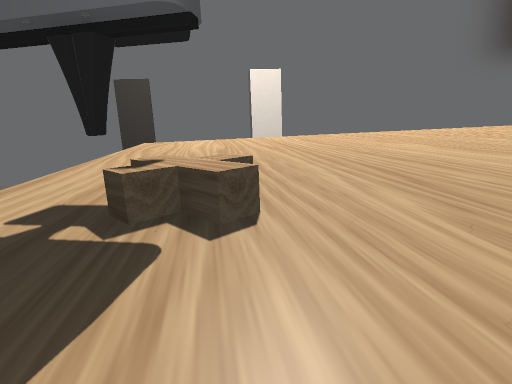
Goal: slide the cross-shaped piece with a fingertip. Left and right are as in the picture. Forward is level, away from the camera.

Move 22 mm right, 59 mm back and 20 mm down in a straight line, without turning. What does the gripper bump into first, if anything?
Nothing
